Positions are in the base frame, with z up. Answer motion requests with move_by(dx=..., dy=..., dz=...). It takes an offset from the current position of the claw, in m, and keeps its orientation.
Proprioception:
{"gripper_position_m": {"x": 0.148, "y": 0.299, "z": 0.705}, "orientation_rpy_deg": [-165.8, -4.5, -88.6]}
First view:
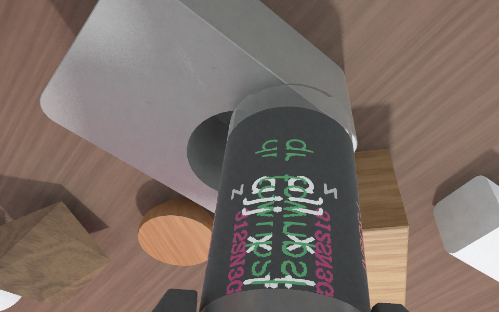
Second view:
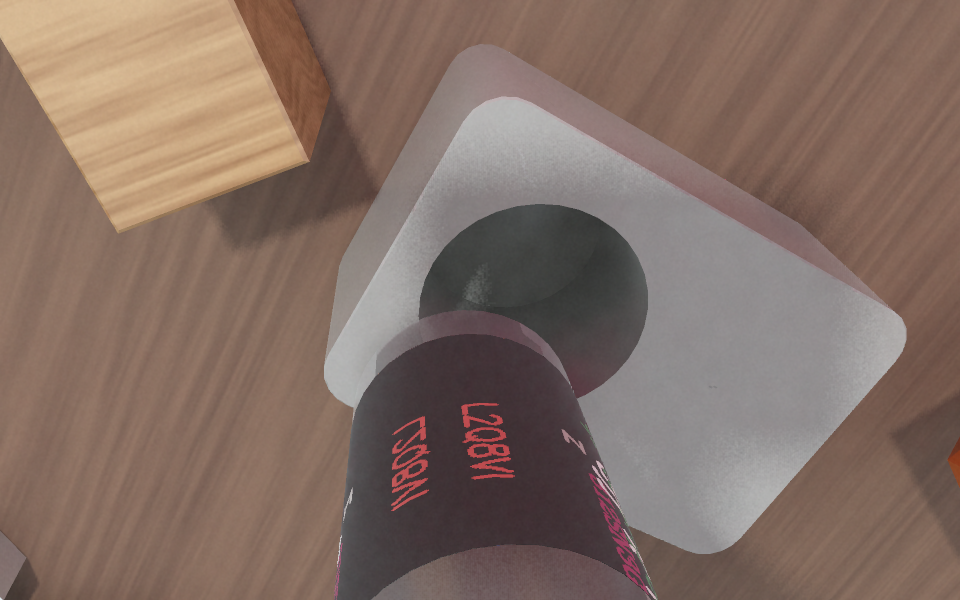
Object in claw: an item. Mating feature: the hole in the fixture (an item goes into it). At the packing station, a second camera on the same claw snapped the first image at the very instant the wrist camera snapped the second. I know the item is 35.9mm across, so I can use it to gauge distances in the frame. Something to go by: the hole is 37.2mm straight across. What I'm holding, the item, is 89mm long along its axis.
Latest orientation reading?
[-165.8, -4.5, -88.6]
